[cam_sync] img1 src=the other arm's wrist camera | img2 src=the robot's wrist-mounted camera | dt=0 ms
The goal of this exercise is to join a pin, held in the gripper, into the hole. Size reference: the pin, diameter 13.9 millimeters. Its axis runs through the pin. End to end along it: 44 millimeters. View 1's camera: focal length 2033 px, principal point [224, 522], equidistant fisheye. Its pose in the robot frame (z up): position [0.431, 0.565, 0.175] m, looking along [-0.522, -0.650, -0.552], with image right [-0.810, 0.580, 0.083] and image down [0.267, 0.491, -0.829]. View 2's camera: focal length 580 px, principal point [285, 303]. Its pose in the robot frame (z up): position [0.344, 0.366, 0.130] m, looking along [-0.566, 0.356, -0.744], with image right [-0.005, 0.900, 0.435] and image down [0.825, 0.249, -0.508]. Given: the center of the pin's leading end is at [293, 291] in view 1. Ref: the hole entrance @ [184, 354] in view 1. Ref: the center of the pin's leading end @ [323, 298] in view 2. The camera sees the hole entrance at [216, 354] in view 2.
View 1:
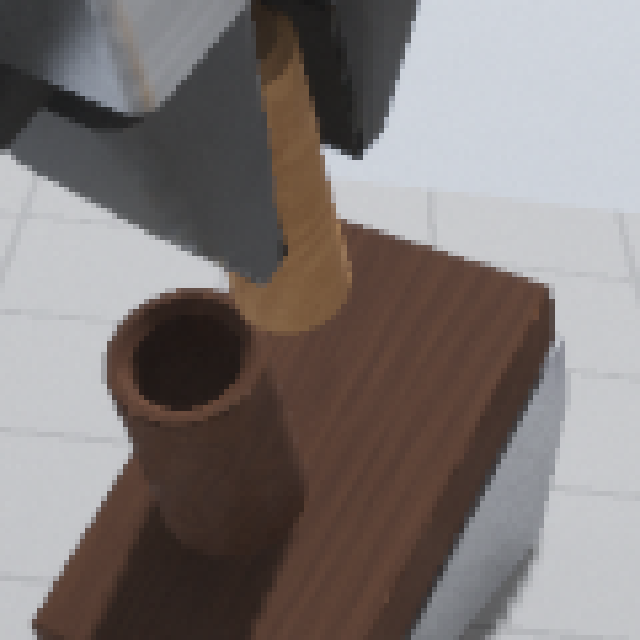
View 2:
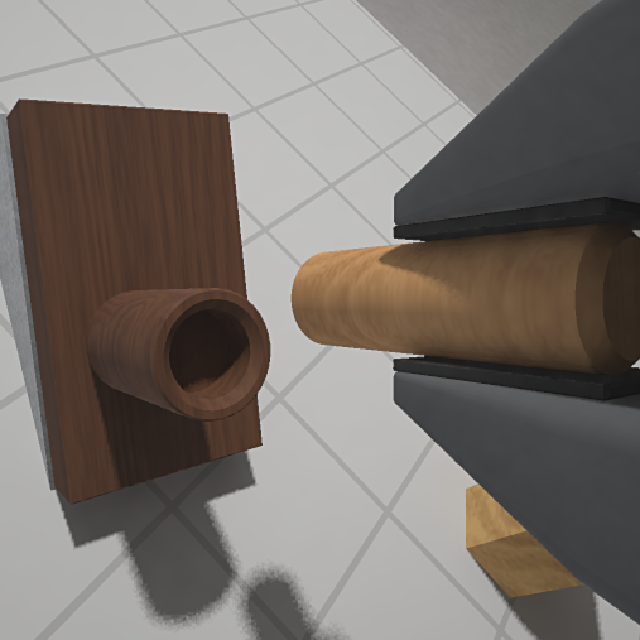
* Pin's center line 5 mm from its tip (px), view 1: [287, 266]
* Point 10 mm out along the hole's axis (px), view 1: [167, 308]
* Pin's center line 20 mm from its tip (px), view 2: [423, 298]
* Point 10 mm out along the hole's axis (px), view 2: [249, 360]
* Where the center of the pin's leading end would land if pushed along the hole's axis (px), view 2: [282, 298]
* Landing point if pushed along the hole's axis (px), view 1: [307, 341]

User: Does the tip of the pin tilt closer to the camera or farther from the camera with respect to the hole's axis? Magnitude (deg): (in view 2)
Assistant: 0°

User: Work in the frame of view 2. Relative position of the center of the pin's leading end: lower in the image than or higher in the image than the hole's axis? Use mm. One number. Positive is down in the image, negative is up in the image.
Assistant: -9.8

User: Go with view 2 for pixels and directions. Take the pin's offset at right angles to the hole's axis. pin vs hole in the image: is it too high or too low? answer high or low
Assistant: high

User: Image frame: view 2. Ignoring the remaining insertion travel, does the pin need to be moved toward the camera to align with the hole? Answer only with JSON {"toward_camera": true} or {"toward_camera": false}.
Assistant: {"toward_camera": true}
